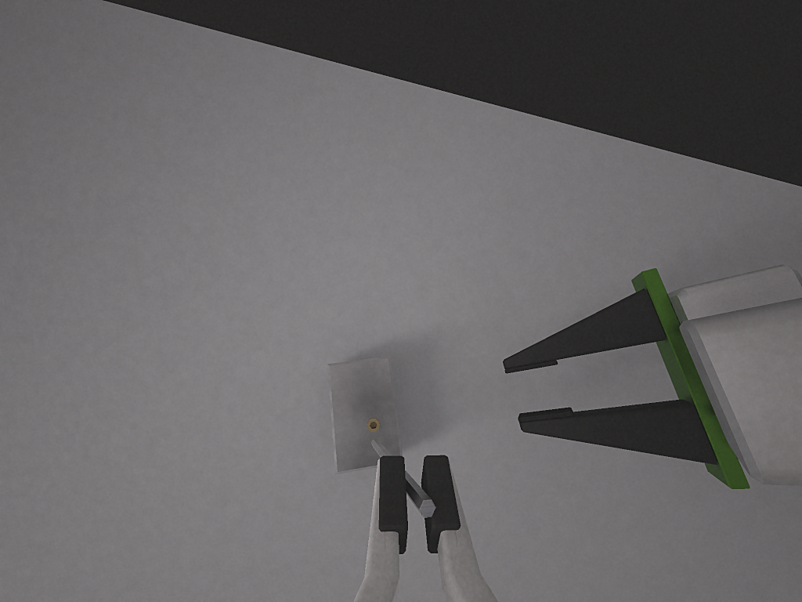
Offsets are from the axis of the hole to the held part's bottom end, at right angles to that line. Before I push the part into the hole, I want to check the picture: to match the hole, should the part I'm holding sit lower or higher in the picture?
higher

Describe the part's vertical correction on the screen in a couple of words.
Move it up

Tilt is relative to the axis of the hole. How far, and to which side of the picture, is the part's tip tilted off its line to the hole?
7° to the left

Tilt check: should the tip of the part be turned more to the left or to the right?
right
